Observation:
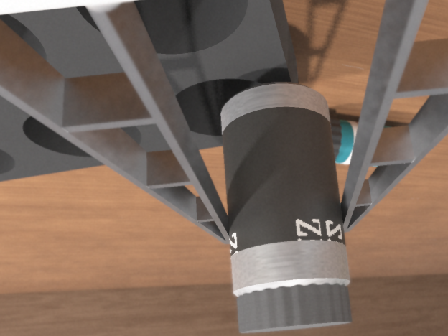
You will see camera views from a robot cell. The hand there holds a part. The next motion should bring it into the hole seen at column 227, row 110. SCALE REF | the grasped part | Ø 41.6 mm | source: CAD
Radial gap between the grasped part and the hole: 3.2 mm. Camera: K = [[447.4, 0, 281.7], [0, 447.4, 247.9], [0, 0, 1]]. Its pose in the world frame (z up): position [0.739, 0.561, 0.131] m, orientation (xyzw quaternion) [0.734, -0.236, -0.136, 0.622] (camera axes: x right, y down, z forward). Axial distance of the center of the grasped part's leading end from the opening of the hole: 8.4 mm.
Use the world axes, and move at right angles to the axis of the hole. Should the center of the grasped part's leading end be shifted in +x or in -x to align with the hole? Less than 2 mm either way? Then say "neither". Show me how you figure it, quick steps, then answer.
Move right ≈ -18.8 mm, along [0.84, -0.54, 0.00]
Move away from the camera ≈ 13.9 mm, along [-0.54, -0.84, 0.00]
x: -18.8 × 0.84 + 13.9 × -0.54 = -23.3 mm
Answer: -x
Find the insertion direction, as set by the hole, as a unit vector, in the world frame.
[0.00, 0.00, -1.00]
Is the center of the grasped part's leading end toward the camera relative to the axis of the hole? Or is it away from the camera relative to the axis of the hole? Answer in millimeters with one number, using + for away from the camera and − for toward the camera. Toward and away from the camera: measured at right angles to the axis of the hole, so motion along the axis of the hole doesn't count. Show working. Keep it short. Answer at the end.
Leading end at (274, 109), hole at (227, 110)
Gap along the axis ≈ 8.4 mm
Pushed straight in, it lands at (272, 90)
Its miss has a component of 17.6 px toward the camera
Scale that way ≈ 1.27 px/mm
Offset = 17.6 / 1.27 = 13.9 mm
Answer: -13.9
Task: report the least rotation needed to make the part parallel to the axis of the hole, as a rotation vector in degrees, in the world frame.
[1, 0, 0]
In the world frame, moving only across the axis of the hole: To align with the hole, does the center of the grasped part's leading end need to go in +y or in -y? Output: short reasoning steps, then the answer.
Move right ≈ -18.8 mm, along [0.84, -0.54, 0.00]
Move away from the camera ≈ 13.9 mm, along [-0.54, -0.84, 0.00]
y: -18.8 × -0.54 + 13.9 × -0.84 = -1.5 mm
Answer: -y
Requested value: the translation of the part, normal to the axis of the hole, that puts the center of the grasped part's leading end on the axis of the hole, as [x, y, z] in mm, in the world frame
[-23.3, -1.5, 0.0]
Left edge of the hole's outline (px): (170, 115)
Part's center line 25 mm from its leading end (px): (280, 169)
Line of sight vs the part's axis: 61°
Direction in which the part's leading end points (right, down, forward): [-0.09, -0.97, 0.21]
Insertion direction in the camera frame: [-0.09, -0.98, 0.19]
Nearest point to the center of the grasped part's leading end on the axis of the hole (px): (229, 129)
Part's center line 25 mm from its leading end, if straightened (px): (280, 170)
